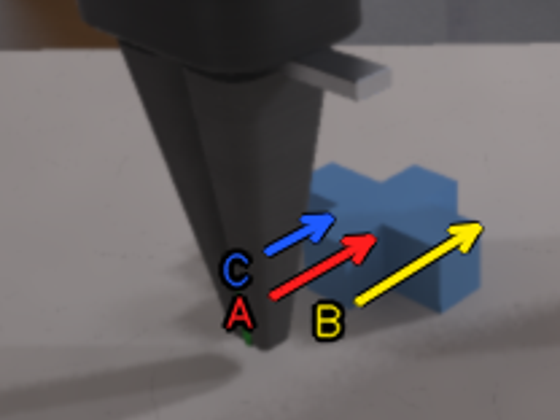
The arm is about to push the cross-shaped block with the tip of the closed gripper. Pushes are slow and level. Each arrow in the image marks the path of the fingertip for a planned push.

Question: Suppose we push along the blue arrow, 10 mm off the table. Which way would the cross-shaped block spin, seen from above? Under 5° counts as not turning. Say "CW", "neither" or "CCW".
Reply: CW

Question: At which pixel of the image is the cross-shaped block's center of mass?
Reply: [383, 233]

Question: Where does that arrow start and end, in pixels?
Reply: From [268, 251] to [328, 218]
